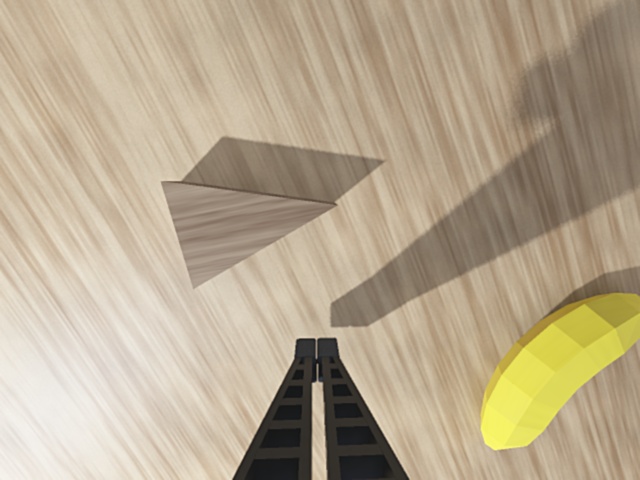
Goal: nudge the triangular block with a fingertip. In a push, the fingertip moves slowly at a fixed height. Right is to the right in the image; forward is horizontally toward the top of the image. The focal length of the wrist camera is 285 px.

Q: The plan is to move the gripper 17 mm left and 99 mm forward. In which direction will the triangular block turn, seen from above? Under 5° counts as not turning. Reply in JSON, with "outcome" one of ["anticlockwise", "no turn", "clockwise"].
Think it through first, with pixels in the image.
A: The push goes from [316, 350] to [279, 153].
In the image, it goes mostly up.
The center of mass is at [236, 223].
The push's line passes right of the center of mass.
Pushing up, right of the center of mass, turns it counterclockwise.
Answer: {"outcome": "anticlockwise"}
